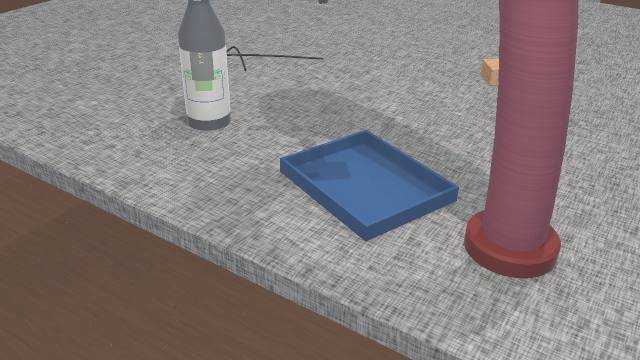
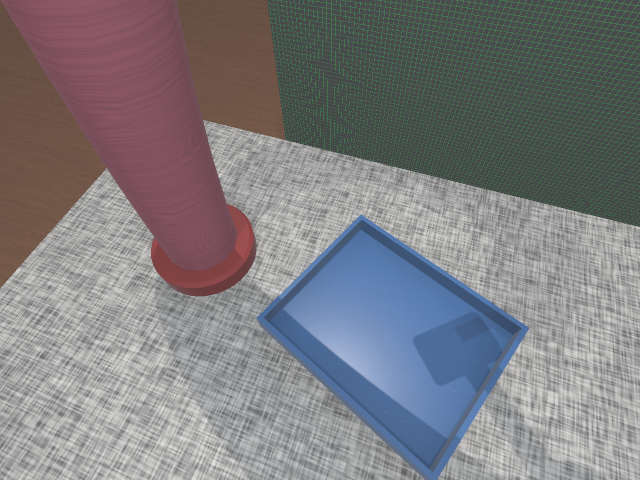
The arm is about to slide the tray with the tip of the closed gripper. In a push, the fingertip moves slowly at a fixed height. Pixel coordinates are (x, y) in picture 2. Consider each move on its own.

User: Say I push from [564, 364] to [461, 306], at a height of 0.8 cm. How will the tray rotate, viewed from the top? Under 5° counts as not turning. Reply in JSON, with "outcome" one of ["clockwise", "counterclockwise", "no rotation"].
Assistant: {"outcome": "counterclockwise"}

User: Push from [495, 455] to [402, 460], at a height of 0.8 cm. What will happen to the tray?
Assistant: It slides, and turns clockwise by about 15° (seen from above).

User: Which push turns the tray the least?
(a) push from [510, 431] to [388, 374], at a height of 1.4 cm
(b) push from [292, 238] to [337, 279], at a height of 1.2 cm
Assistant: (b)

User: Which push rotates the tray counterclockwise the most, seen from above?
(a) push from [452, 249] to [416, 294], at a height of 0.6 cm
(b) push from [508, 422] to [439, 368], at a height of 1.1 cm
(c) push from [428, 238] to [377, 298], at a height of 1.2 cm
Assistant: (c)

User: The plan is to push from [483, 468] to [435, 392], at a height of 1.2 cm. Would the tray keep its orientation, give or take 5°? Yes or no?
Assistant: Yes

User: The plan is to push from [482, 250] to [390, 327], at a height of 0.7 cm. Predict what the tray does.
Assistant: It slides along with almost no turn.
